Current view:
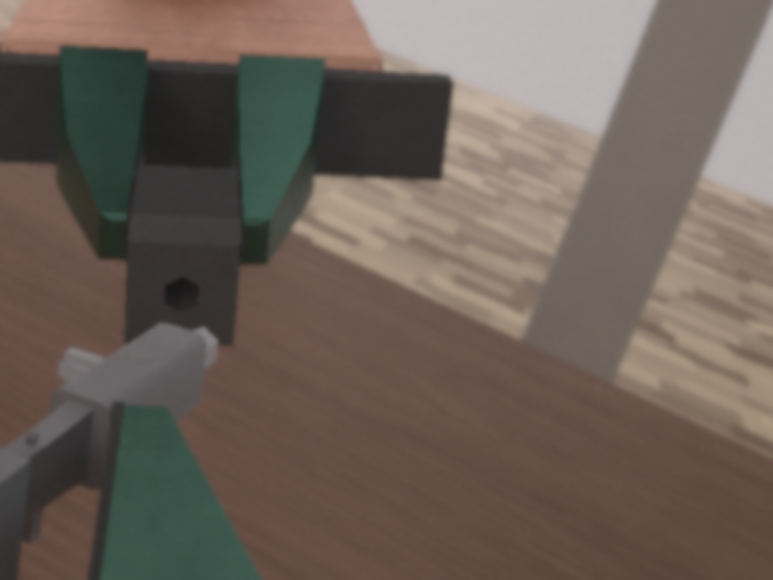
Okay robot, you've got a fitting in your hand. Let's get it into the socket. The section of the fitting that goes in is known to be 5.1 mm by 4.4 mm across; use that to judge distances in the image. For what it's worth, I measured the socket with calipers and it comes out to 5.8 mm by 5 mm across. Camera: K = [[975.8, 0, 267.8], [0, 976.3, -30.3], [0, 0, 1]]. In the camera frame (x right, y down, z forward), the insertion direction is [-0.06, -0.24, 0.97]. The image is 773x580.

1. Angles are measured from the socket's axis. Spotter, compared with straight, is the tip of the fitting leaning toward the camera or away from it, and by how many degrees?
Away from the camera, 13°
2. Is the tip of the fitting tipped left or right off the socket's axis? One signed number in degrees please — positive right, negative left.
28
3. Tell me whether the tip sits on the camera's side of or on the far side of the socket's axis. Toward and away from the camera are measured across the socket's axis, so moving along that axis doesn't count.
Camera's side
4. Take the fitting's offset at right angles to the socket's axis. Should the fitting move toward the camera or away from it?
away
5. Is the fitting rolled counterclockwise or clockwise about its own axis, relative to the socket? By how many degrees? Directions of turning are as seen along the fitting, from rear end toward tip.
0°
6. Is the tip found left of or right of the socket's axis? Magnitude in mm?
3.0 mm right
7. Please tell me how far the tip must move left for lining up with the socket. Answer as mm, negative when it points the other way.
3.0
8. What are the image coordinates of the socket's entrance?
x=181, y=294
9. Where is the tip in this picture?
x=202, y=345
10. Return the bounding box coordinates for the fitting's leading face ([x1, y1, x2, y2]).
[186, 326, 218, 364]
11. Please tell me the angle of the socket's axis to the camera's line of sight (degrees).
32
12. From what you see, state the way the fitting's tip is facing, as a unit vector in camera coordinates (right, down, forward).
[0.40, 0.00, 0.91]
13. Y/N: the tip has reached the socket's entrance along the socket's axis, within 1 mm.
No
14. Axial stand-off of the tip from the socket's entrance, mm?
12.8 mm
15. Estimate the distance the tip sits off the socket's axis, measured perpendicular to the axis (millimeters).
3.1
